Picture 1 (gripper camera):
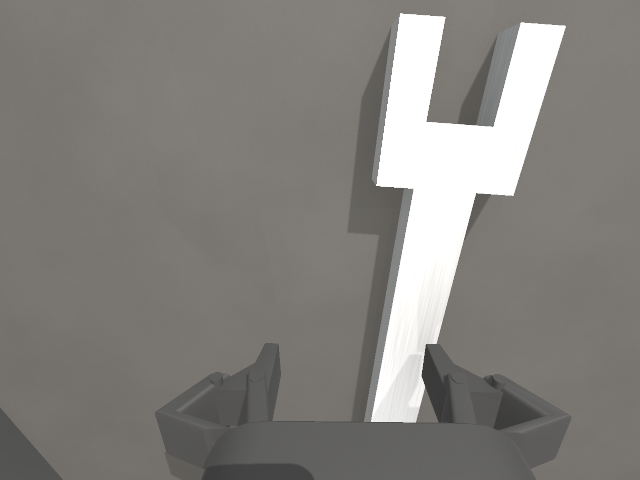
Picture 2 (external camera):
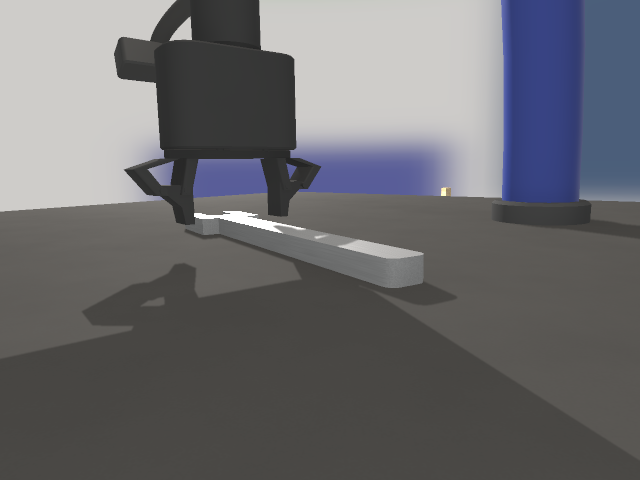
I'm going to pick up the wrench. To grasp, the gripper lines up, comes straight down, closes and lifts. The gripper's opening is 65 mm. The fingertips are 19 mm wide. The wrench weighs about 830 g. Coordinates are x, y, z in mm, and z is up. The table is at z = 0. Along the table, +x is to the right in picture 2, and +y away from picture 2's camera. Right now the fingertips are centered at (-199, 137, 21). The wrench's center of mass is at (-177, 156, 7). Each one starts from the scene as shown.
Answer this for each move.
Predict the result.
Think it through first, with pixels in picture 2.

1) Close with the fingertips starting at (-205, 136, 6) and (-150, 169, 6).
Open fingertips: (225, 240) and (305, 232)
Their height above the table: 6 mm
Way in: clear.
The fingers overlap it by 8 mm from their tips.
Width at the pads: 23 mm
Once gripped, the pads press on it head-on.
Weight: about 830 g
Center of mass: (268, 234), 3 mm horizontally from the middle of where it's gripped
The pads can hold that.
Answer: It's held firmly, and lifts cleanly.

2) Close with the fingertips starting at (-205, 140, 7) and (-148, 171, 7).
Open fingertips: (227, 238) and (307, 231)
Their height above the table: 7 mm
Way in: clear.
The fingers overlap it by 7 mm from their tips.
Width at the pads: 24 mm
Once gripped, the pads press on it head-on.
Weight: about 830 g
Center of mass: (268, 234), 0 mm horizontally from the middle of where it's gripped
The pads can hold that.
Answer: It's held firmly, and lifts cleanly.

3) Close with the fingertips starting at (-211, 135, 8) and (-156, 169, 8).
Open fingertips: (216, 237) and (297, 230)
Their height above the table: 8 mm
Way in: clear.
The fingers overlap it by 6 mm from their tips.
Width at the pads: 23 mm
Once gripped, the pads press on it head-on.
Weight: about 830 g
Center of mass: (268, 234), 1 mm horizontally from the middle of where it's gripped
The pads can hold that.
Answer: It's held firmly, and lifts cleanly.

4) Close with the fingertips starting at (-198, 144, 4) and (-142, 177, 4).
Open fingertips: (237, 240) and (315, 233)
Their height above the table: 4 mm
Way in: clear.
The fingers overlap it by 10 mm from their tips.
Width at the pads: 23 mm
Once gripped, the pads press on it head-on.
Weight: about 830 g
Center of mass: (268, 234), 1 mm horizontally from the middle of where it's gripped
The pads can hold that.
Answer: It's held firmly, and lifts cleanly.

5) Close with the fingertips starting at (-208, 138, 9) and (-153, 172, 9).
Open fingertips: (221, 235) and (301, 228)
Their height above the table: 9 mm
Way in: clear.
The fingers overlap it by 5 mm from their tips.
Width at the pads: 23 mm
Once gripped, the pads press on it head-on.
Weight: about 830 g
Center of mass: (268, 234), 2 mm horizontally from the middle of where it's gripped
The pads can hold that.
Answer: It's held firmly, and lifts cleanly.

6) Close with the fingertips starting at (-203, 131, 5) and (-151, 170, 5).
Open fingertips: (227, 242) and (303, 233)
Their height above the table: 5 mm
Way in: clear.
The fingers overlap it by 9 mm from their tips.
Width at the pads: 25 mm
Once gripped, the pads press on it about 5° from head-on.
Weight: about 830 g
Center of mass: (268, 234), 5 mm horizontally from the middle of where it's gripped
The pads can hold that.
Answer: It's held firmly, and lifts cleanly.
